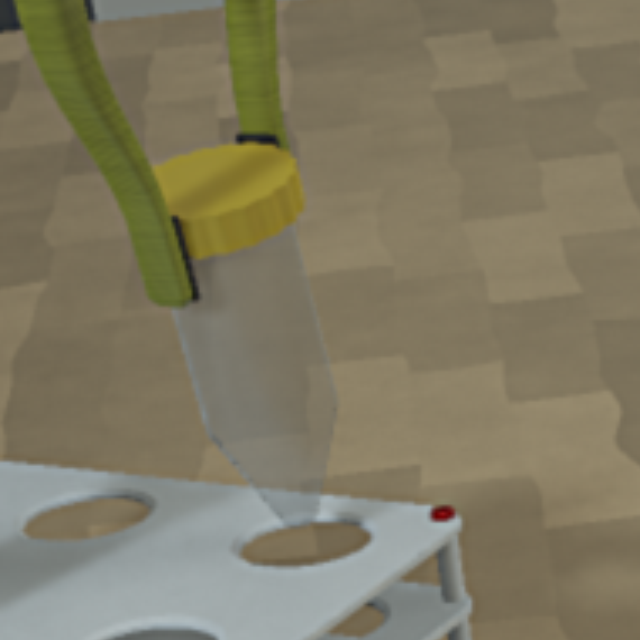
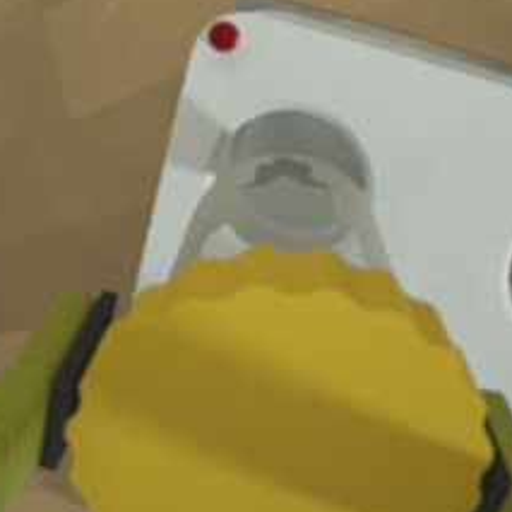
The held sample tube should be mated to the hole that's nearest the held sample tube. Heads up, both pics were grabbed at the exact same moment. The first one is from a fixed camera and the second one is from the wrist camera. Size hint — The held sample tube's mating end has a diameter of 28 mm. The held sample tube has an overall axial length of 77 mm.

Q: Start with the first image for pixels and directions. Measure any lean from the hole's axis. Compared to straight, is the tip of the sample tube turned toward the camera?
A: No
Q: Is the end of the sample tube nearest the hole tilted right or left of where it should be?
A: right
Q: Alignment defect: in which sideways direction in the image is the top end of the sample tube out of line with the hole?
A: Left
